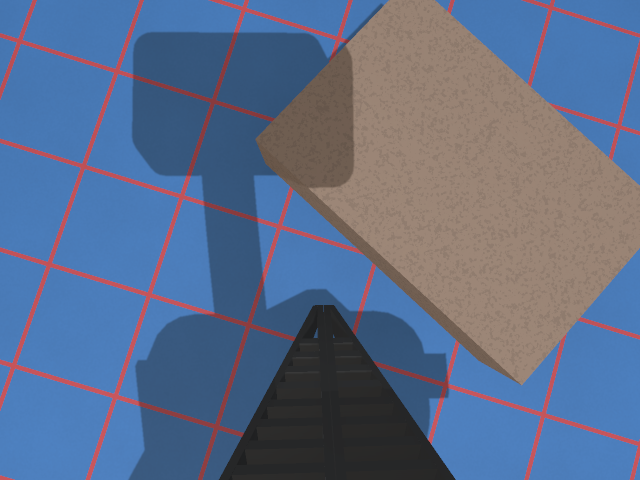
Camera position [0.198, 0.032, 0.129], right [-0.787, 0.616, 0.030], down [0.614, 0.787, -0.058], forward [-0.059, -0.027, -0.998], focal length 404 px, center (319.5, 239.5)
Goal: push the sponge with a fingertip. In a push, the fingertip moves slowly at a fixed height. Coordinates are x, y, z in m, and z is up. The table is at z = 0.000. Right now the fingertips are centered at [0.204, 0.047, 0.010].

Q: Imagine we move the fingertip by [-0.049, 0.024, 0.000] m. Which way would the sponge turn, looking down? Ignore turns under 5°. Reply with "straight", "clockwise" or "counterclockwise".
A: counterclockwise

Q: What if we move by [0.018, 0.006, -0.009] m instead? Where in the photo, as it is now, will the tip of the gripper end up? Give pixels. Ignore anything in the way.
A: [288, 361]

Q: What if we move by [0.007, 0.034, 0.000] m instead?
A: [376, 424]
